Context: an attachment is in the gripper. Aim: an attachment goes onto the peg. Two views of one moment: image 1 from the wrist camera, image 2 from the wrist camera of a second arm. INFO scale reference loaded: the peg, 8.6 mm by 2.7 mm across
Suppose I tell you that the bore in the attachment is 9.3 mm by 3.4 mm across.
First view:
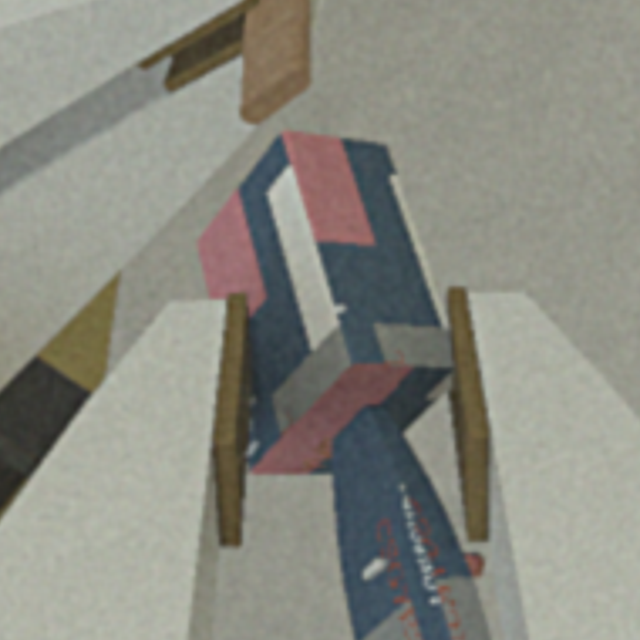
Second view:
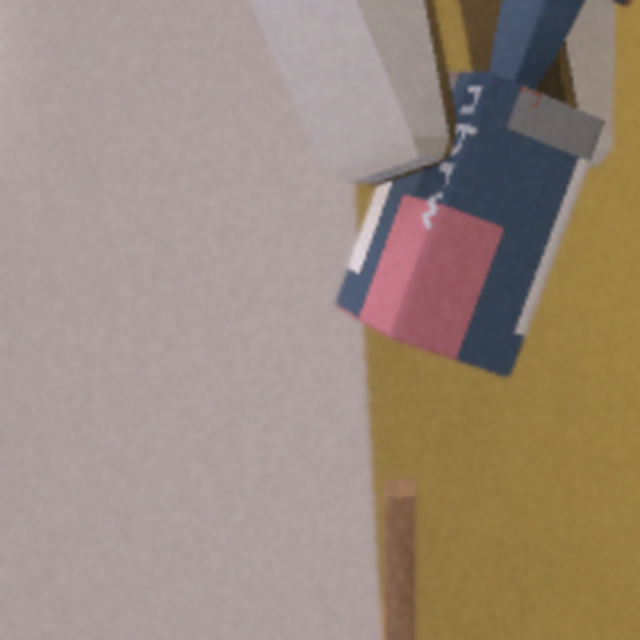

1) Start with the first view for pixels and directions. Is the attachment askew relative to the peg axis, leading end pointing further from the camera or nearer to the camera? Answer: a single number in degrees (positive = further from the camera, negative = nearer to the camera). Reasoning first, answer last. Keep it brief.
If it were straight, the attachment would be seen about 42° from end-on
It's seen about 57° from end-on
Its tail end leans 57 - 42 = 15° further from the camera, so its leading end points nearer to the camera
Answer: -15
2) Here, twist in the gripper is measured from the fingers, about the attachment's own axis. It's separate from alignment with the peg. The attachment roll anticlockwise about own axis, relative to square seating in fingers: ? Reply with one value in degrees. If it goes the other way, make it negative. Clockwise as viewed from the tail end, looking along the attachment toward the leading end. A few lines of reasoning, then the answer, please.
Across its leading end, its midline runs from (235, 186) to (342, 198)
Square in the fingers, that would run from (228, 207) to (350, 178)
So it's rolled about 32° clockwise
Answer: -32
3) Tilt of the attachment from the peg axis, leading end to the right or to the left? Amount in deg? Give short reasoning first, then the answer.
Leading end at (289, 193)
30 mm back along its center line: (383, 510)
If it were straight, that would be at (285, 470)
The difference has a component of 101.5 px to the right
At about 13.23 px/mm, that's 101.5 / 13.23 = 7.7 mm
Its tail end leans asin(7.7 / 30) = 15° that way, so its leading end points to the left
Answer: 15° left
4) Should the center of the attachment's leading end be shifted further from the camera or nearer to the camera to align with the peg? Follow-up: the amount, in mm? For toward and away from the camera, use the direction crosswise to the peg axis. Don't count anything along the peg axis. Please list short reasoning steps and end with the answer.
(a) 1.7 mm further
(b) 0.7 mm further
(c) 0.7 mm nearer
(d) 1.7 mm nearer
The first view: leading end at (289, 193), peg at (275, 97)
The second view: leading end at (417, 341), peg at (399, 487)
Let g be the gap along the axis, d the offset away from the first view's camera, and s the offset to the right in the first view
s ≈ 1.6 mm
In the first view it looks 8.5 mm out along the axis: 0.62 g + 0.78 d - 0.01 s = 8.5
In the second view it looks 12.7 mm out along the axis: 0.98 g - 0.13 d + 0.14 s = 12.7
Solving: g = 12.8 mm, d = 0.7 mm
Answer: c
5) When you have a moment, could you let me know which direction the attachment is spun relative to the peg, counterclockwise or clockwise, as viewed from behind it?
Counterclockwise
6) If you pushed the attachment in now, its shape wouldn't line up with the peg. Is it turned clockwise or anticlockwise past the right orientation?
It's turned anticlockwise past it.
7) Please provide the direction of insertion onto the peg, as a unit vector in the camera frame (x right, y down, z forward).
[0.00, -0.53, 0.84]
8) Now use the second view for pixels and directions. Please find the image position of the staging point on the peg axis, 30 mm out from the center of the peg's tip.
(398, 141)
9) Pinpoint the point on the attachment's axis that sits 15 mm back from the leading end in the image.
(477, 178)
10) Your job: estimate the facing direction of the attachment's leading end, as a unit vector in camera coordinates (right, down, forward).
[-0.34, 0.94, 0.05]
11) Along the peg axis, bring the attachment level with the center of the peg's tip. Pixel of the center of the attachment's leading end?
(418, 486)
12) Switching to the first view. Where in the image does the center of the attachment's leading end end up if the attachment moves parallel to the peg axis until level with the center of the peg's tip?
(291, 104)
